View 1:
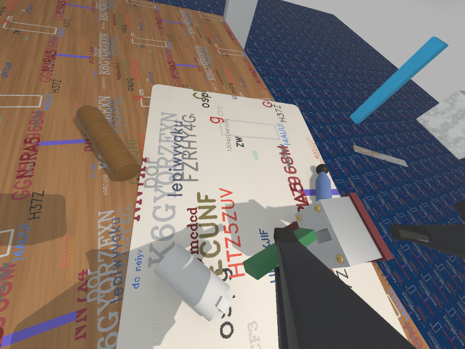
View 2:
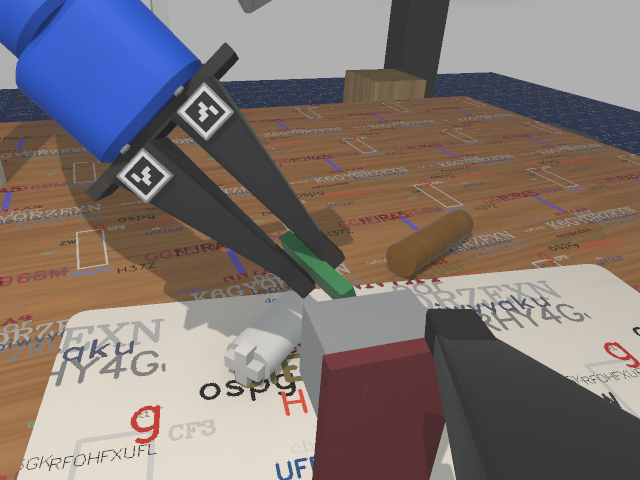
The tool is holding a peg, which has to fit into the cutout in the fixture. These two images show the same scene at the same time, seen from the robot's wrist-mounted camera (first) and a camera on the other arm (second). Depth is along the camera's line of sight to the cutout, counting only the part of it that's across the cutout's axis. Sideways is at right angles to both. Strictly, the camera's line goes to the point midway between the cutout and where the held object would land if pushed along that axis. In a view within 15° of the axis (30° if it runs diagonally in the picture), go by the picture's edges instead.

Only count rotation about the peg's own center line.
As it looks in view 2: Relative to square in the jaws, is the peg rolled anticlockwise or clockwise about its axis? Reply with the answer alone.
clockwise
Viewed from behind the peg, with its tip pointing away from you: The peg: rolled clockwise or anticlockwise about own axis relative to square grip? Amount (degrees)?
anticlockwise, 22 degrees
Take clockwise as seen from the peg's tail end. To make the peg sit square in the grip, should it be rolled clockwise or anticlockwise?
clockwise
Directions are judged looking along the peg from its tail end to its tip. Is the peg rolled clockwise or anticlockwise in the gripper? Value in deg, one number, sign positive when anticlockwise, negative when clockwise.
22
